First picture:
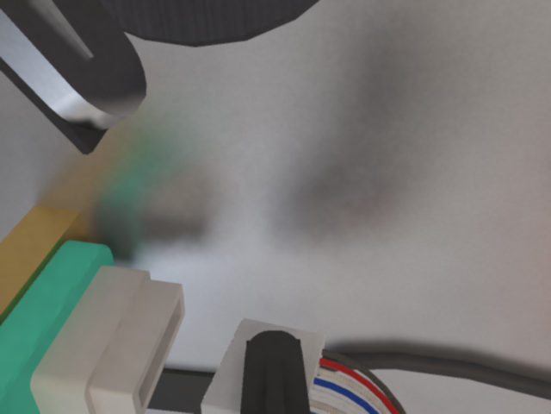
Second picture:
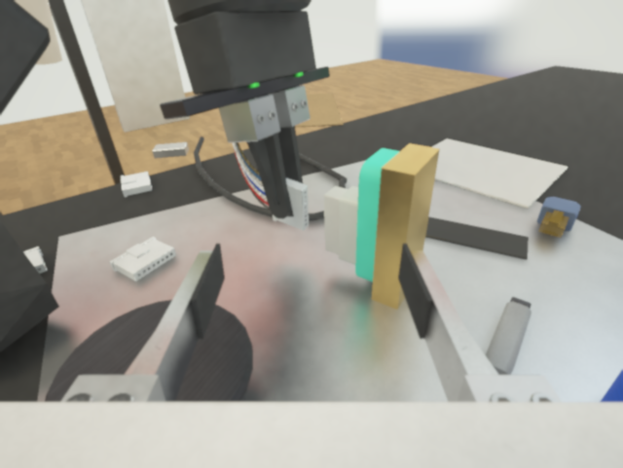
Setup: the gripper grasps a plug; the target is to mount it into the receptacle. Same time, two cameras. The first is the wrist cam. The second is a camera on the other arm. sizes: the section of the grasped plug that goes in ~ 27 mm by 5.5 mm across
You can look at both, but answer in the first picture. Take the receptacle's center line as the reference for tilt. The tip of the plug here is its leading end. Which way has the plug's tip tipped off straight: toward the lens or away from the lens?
Away from the lens, by 4°.
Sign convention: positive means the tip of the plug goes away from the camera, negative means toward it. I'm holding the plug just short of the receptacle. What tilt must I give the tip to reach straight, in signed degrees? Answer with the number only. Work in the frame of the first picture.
-4
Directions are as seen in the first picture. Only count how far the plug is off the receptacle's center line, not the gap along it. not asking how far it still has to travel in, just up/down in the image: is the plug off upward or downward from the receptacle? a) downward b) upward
a
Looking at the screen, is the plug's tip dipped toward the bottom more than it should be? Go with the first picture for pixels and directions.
No
